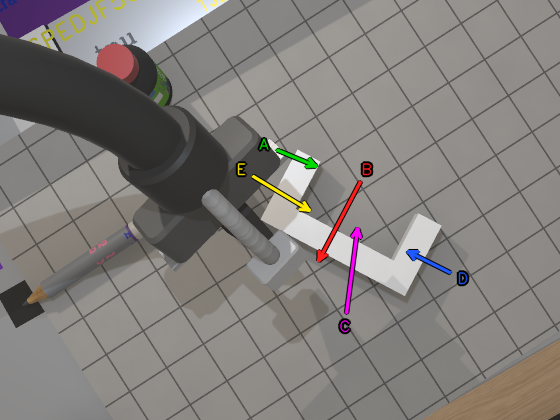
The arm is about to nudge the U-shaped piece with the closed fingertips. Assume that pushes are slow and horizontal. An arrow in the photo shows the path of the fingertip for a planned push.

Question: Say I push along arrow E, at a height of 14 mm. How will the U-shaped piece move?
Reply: It slides along with almost no turn.
